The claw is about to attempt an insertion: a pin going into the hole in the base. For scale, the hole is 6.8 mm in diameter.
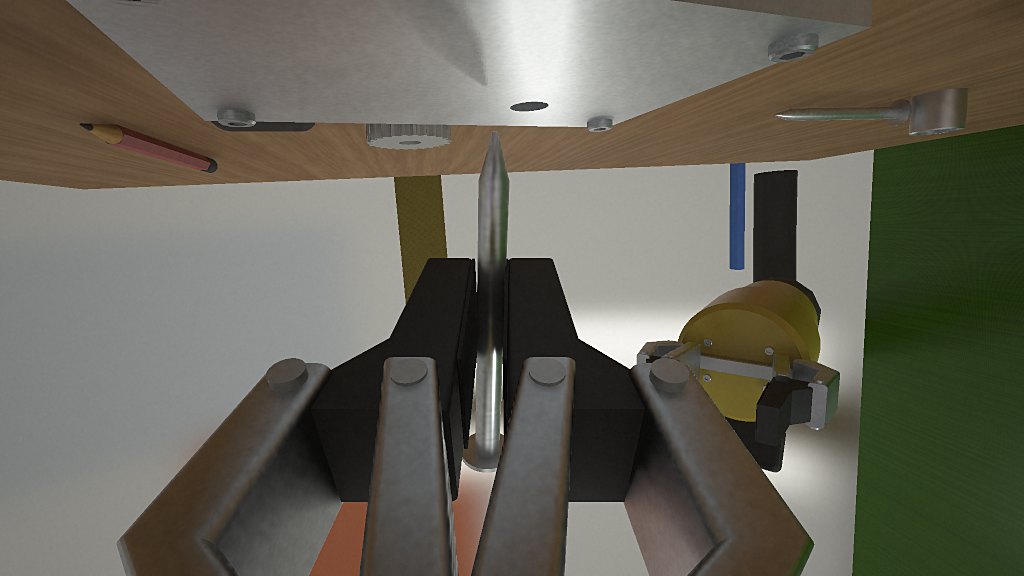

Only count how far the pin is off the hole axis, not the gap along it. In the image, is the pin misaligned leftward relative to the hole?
Yes
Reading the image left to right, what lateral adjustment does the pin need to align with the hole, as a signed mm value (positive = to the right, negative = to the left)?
+6 mm
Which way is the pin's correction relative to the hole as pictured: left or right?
Right
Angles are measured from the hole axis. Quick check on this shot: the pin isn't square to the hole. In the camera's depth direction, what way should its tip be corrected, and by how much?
Away from the camera, 15°
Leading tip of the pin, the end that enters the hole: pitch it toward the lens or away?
Away
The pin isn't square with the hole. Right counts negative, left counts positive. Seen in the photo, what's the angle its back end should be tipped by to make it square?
-6°
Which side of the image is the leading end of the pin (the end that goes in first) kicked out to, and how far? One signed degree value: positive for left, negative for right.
-6°
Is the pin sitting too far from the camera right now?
No
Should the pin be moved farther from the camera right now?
Yes
